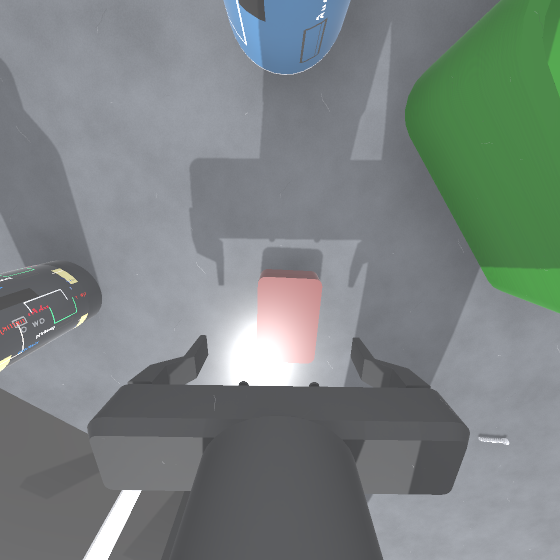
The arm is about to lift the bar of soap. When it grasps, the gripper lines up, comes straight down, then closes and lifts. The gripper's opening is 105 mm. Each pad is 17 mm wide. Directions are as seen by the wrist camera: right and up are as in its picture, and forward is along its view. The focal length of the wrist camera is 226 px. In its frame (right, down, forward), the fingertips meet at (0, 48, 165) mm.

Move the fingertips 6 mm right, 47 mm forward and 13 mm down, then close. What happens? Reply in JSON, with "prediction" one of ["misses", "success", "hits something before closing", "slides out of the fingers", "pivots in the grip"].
{"prediction": "success"}
